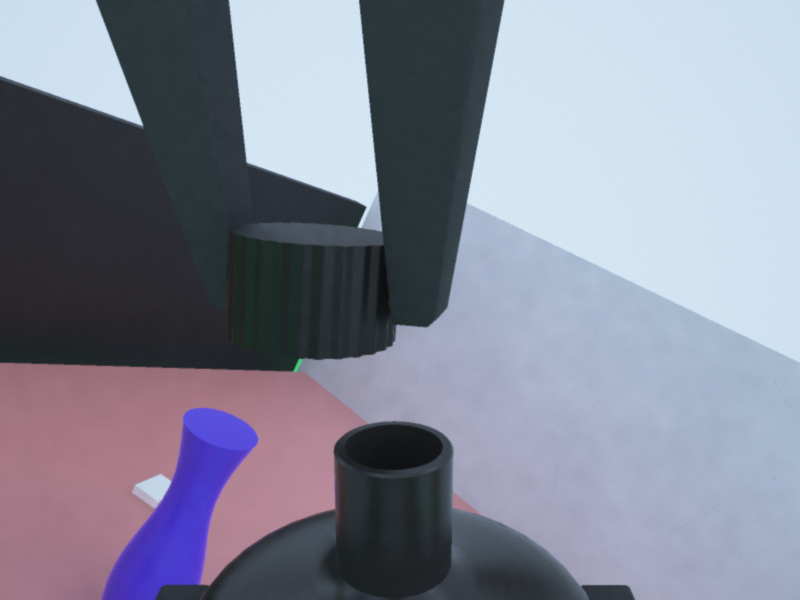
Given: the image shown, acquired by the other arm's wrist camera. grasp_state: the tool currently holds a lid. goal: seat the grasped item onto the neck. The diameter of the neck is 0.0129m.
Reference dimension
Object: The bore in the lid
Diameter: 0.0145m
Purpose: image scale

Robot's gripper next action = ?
Swing the lid's tail end 4° left and 2° towards the camera, pivoting on its leading end. Shift the lid 0.90 cm right and 1.08 cm towards the camera. Then slide it straight on.
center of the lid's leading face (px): (311, 334)
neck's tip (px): (393, 445)
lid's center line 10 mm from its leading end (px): (315, 251)
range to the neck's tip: 7.6 cm
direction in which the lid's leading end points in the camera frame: [-0.07, 0.98, 0.20]
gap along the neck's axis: 0.94 cm
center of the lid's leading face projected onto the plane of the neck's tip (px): (314, 407)
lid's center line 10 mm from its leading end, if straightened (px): (309, 251)
